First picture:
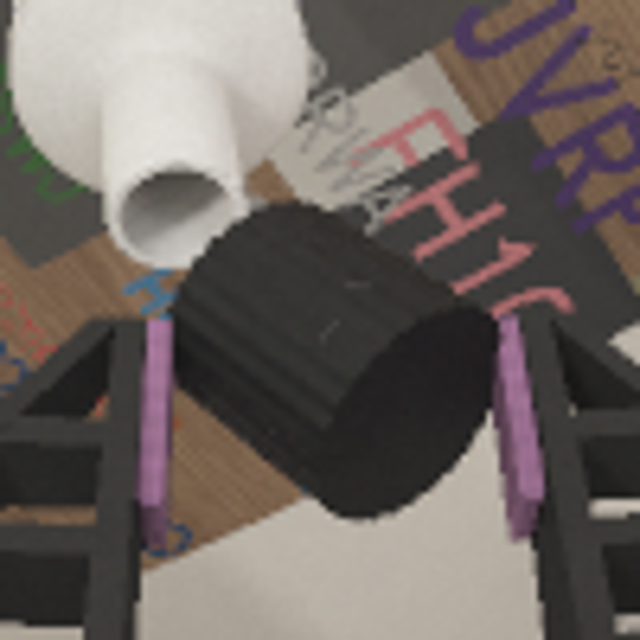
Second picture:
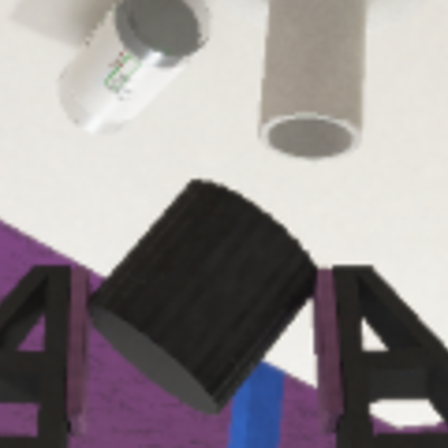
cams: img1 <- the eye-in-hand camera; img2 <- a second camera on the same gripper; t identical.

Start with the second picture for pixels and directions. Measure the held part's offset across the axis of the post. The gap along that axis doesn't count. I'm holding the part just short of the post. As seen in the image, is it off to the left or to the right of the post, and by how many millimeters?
To the left, 5.3 mm
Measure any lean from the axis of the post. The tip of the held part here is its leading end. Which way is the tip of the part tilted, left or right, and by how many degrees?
Right, 32 degrees
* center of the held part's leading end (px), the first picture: (258,303)
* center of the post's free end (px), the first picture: (177,216)
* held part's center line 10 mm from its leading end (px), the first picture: (345,367)
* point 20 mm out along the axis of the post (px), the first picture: (196,377)
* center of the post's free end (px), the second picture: (309,138)
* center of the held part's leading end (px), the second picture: (252,236)
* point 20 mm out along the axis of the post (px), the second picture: (297,310)
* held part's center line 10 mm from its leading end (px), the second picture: (194,307)
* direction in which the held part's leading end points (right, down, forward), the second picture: [0.62, -0.67, 0.41]
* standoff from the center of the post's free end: 12.1 mm
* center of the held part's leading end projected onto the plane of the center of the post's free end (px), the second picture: (262,134)
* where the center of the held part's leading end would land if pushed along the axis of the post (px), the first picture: (241,211)
